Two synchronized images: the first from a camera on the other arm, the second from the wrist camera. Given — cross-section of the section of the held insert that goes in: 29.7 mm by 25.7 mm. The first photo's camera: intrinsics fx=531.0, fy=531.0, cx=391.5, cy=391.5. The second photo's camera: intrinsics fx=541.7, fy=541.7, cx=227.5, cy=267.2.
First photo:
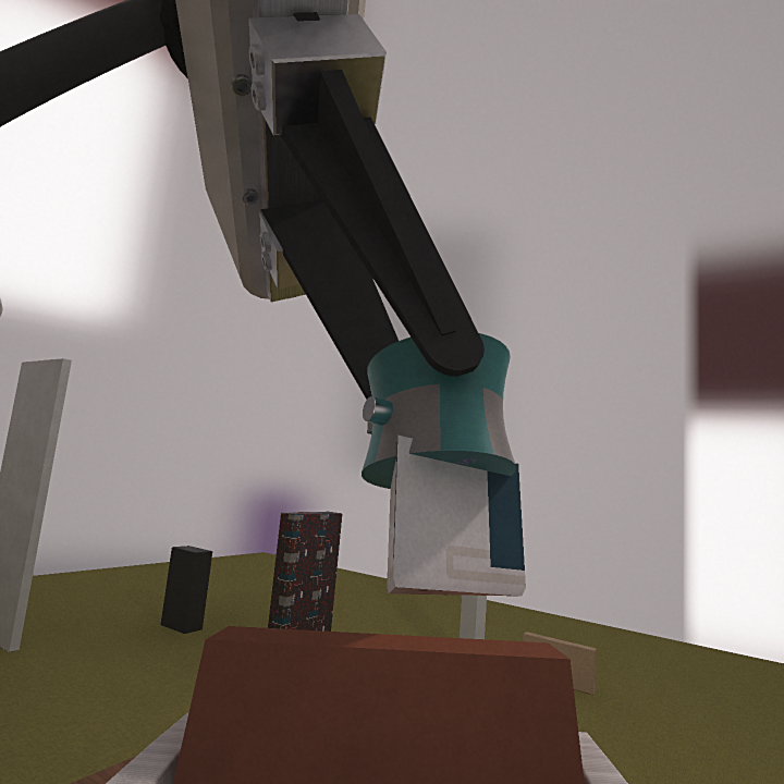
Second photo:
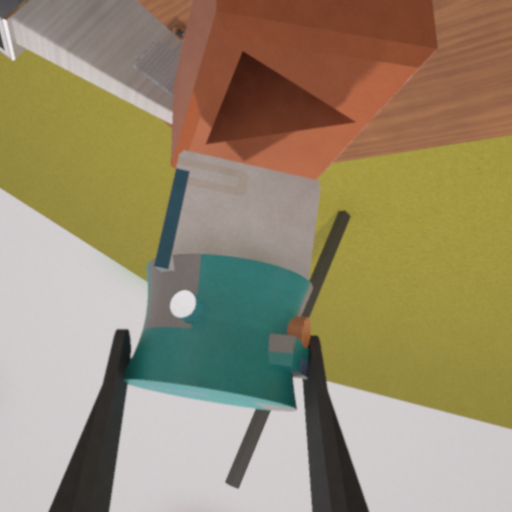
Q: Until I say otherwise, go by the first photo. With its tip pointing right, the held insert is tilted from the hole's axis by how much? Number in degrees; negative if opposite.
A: +1
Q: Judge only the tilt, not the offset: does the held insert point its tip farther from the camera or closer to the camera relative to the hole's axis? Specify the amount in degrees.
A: Farther, 10 deg
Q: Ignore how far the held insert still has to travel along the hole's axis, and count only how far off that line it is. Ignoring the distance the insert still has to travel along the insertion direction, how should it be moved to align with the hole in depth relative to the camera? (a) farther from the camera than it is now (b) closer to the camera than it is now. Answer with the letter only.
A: a
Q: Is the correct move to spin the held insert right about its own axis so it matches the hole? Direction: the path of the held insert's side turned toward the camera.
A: No
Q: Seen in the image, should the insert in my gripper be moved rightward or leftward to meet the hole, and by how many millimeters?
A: Leftward, 14 mm
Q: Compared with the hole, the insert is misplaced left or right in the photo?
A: Right
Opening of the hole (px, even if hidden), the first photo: (354, 643)
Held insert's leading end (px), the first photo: (435, 592)
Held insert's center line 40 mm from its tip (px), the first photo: (435, 395)
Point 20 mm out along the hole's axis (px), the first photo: (363, 534)
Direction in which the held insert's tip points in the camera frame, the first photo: [-0.04, 0.92, -0.39]
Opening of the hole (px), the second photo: (268, 110)
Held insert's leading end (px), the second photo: (244, 182)
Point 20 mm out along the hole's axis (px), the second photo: (269, 204)
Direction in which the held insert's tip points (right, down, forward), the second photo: [0.17, -0.94, 0.31]
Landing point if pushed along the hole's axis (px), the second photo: (244, 144)
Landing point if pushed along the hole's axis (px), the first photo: (434, 647)
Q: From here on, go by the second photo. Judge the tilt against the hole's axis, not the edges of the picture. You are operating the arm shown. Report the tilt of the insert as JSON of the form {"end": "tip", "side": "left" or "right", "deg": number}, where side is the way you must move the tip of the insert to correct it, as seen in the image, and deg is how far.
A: {"end": "tip", "side": "left", "deg": 9}
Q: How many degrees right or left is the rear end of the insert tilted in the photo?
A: 9° left.
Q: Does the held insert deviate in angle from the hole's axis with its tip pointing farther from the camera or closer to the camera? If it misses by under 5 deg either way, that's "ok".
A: ok
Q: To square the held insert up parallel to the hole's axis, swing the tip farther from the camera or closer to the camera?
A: Closer
